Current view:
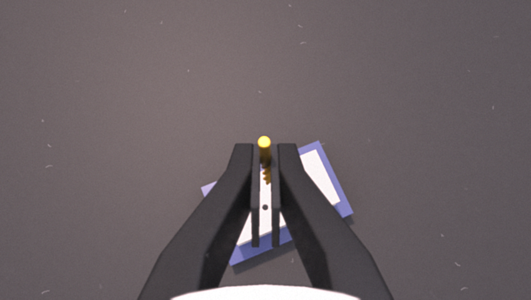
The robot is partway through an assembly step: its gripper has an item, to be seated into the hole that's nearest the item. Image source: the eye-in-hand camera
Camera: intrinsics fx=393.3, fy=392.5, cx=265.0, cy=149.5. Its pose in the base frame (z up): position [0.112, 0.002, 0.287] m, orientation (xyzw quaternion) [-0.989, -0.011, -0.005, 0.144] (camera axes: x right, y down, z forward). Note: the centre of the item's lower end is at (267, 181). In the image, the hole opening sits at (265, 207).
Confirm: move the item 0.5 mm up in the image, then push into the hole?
Yes. It's already straight, so go ahead.
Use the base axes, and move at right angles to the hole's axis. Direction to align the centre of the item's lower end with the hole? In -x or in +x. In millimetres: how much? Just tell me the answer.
+x, 0.1 mm
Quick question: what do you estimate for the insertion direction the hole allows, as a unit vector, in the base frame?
[0.00, 0.00, -1.00]
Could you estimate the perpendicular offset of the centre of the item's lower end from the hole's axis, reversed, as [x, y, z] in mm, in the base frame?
[0.1, 0.5, 0.0]
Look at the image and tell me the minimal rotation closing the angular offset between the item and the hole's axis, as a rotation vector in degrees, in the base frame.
[1, 2, 0]
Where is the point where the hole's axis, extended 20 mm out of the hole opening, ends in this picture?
(265, 202)
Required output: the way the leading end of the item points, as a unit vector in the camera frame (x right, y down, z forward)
[0.02, 0.30, 0.95]
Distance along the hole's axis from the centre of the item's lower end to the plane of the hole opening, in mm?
Hard to tell when looking along the axis: about 74 to 100 mm. A side view would settle it.
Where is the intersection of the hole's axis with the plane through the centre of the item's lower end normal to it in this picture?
(267, 179)
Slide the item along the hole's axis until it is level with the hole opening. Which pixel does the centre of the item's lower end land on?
(265, 208)
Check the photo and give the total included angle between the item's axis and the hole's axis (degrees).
2°
